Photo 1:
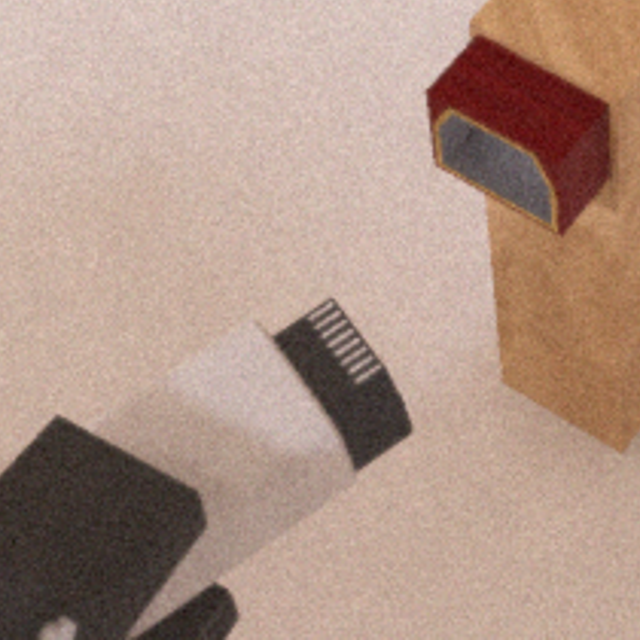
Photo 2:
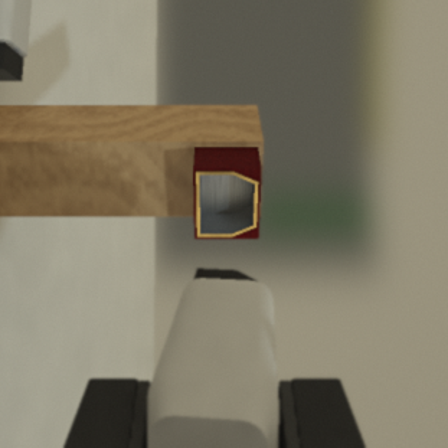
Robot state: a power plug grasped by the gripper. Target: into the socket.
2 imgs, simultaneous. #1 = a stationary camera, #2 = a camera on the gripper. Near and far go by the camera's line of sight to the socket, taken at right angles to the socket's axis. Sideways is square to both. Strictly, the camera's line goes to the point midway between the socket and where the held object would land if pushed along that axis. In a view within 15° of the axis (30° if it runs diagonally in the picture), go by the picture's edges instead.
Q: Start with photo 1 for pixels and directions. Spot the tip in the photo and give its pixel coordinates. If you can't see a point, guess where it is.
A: (368, 357)

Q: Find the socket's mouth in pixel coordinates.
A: (494, 164)

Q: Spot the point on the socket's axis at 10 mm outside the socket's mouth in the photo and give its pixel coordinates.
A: (450, 216)

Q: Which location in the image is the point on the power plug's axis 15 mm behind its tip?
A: (266, 425)

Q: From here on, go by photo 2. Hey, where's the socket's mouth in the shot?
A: (227, 205)

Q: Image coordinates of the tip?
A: (229, 311)

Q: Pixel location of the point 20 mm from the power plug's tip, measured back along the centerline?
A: (222, 365)

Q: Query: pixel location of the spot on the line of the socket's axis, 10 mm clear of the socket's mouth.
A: (227, 228)

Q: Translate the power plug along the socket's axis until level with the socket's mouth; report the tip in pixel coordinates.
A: (226, 217)

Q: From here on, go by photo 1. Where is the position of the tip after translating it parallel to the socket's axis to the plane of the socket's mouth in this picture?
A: (518, 178)

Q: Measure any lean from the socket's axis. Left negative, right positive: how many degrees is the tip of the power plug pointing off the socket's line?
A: 16°

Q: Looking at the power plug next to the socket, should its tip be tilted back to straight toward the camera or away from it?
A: Its tip should be tilted back away from the camera.

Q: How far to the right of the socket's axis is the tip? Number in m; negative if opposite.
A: 0.0036

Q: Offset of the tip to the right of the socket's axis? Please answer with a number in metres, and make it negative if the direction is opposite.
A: 0.0036

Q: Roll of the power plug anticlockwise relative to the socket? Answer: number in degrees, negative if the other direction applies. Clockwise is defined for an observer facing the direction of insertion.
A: 0

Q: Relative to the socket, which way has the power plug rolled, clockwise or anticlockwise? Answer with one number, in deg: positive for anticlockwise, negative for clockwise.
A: 0

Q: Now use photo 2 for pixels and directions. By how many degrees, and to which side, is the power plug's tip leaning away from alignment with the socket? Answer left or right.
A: 4 degrees, right

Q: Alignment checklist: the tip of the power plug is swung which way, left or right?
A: right
